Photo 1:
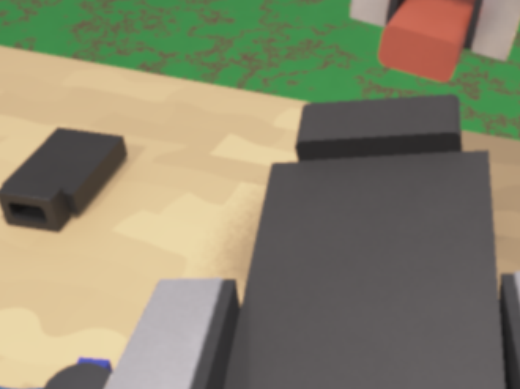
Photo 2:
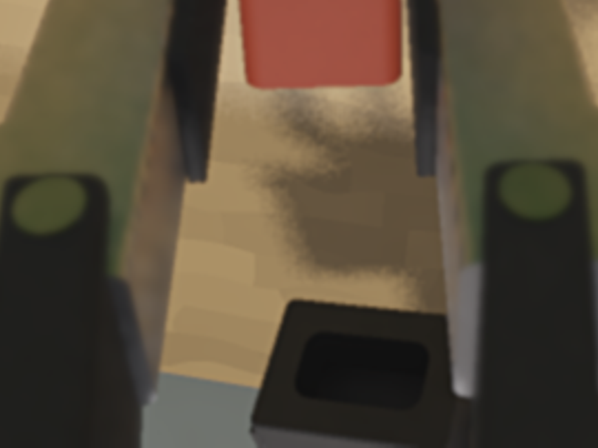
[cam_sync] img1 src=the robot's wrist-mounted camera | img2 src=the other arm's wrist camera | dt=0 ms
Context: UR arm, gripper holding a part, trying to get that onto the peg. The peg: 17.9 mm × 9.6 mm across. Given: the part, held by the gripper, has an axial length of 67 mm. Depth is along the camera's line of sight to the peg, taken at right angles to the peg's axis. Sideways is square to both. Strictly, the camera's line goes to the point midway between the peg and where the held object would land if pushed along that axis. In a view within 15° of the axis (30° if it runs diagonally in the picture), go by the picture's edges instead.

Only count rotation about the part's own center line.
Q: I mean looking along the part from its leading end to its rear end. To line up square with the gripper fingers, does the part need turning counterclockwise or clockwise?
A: Counterclockwise
